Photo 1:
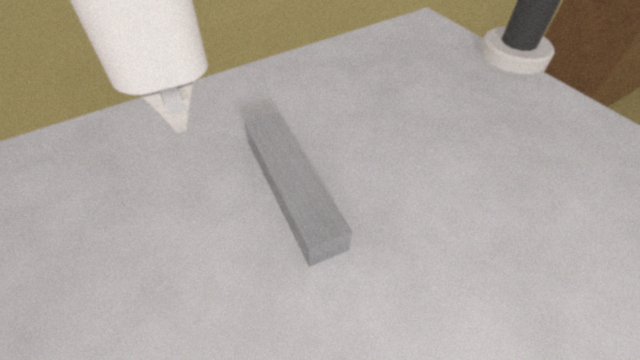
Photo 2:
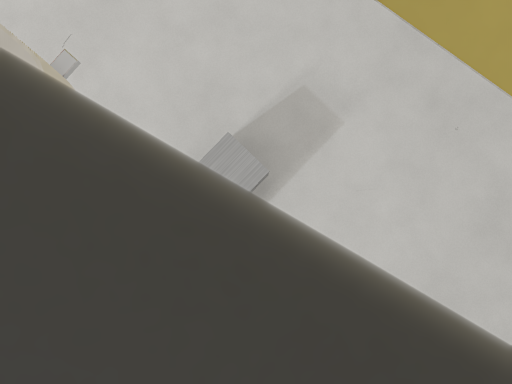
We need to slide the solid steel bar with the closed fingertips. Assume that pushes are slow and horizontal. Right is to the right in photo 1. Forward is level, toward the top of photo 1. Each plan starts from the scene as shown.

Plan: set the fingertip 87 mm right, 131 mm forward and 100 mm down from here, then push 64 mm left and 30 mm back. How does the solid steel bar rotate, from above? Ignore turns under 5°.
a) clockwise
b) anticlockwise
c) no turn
b

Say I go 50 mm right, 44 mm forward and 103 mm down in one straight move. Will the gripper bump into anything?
Yes.

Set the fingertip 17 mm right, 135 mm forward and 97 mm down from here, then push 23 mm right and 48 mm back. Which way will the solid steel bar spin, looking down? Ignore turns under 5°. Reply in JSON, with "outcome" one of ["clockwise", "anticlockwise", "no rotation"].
{"outcome": "no rotation"}

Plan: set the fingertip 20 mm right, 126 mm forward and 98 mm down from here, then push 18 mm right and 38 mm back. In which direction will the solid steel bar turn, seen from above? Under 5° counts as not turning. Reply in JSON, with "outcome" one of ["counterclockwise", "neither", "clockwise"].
{"outcome": "neither"}

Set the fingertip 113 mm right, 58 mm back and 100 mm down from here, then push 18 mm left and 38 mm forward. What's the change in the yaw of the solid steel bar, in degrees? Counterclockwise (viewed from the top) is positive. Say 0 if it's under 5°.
0

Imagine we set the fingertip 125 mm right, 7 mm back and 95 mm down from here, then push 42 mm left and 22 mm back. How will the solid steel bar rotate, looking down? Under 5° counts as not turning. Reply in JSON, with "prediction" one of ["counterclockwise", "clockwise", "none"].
{"prediction": "clockwise"}

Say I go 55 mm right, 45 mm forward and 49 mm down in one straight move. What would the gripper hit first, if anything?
Nothing

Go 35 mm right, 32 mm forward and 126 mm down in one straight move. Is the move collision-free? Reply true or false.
false

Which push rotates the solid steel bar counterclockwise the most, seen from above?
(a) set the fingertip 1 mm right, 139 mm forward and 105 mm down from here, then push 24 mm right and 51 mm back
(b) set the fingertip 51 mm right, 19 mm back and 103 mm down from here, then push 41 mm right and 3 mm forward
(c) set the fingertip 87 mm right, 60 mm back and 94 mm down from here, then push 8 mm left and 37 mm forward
(b)

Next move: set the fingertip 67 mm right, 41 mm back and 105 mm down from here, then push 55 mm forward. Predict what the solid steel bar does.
It slides, and turns counterclockwise by about 10° (seen from above).

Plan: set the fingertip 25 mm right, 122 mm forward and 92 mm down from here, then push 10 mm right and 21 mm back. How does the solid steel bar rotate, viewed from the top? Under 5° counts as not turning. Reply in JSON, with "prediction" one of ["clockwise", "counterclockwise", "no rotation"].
{"prediction": "no rotation"}

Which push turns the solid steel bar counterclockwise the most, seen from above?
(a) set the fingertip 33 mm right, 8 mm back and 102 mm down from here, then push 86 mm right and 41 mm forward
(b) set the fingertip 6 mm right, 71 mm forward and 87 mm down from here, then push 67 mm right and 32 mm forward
(a)
